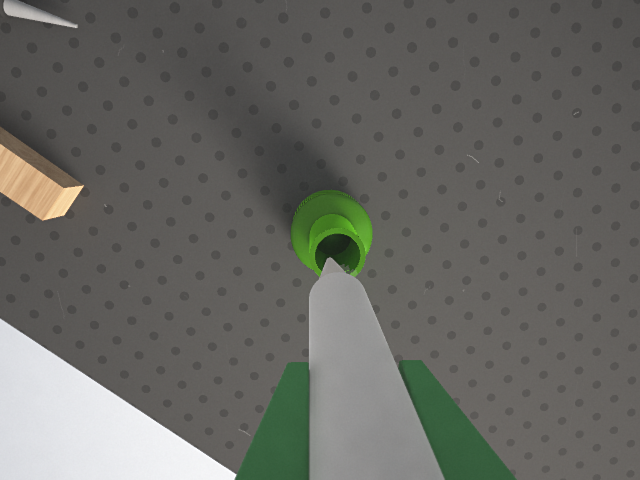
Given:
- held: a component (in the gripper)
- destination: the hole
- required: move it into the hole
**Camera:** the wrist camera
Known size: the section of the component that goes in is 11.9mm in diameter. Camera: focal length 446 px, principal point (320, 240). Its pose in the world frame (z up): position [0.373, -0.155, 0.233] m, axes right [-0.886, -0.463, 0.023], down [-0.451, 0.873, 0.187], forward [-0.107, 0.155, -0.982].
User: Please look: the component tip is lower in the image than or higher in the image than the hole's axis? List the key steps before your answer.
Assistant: Tip at (329, 261), hole at (337, 255)
Gap along the axis ≈ 22.0 mm
Pushed straight in, it lands at (327, 247)
Its miss has a component of 8.4 px up in the image
Scale that way ≈ 2.59 px/mm
Offset = 8.4 / 2.59 = 3.2 mm
Answer: higher
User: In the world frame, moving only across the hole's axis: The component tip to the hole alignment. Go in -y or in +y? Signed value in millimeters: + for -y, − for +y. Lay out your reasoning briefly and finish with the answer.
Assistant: Move right ≈ 3.9 mm, along [-0.89, -0.46, 0.00]
Move down in the image ≈ 3.2 mm, along [-0.46, 0.89, 0.00]
y: 3.9 × -0.46 + 3.2 × 0.89 = 1.1 mm
Answer: -1.1
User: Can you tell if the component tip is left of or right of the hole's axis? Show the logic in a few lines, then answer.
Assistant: Tip at (329, 261), hole at (337, 255)
Gap along the axis ≈ 22.0 mm
Pushed straight in, it lands at (327, 247)
Its miss has a component of 10.5 px left
Scale that way ≈ 2.65 px/mm
Offset = 10.5 / 2.65 = 4.0 mm
Answer: left
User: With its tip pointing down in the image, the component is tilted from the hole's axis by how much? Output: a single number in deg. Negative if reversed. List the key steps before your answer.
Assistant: Tip at (329, 261)
50 mm back along its center line: (340, 314)
If it were straight, that would be at (340, 314)
The difference has a component of 0.2 px up in the image
At about 4.37 px/mm, that's 0.2 / 4.37 = 0.0 mm
Its back end leans asin(0.0 / 50) = 0° that way
Answer: 0
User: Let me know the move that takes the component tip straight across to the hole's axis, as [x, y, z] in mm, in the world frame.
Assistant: [-5.0, 1.0, 0.0]
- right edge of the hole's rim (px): (360, 255)
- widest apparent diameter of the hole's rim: 45 px
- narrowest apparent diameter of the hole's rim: 44 px
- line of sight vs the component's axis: 14°
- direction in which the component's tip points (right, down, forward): [-0.03, -0.19, 0.98]
